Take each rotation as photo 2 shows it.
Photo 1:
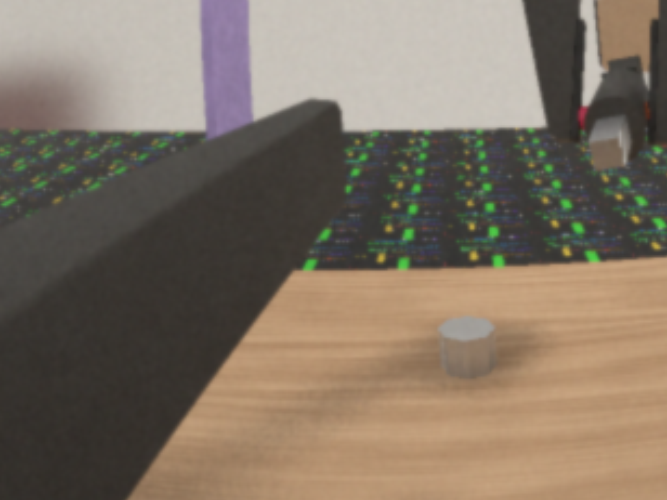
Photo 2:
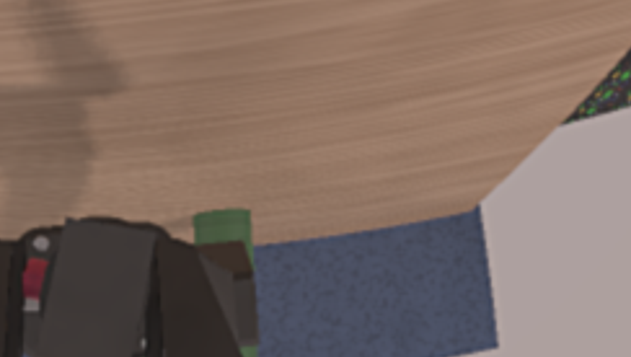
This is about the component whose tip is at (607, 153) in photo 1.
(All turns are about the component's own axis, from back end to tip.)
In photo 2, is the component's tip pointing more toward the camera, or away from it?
away
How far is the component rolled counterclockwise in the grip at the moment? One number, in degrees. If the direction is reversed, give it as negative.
-11
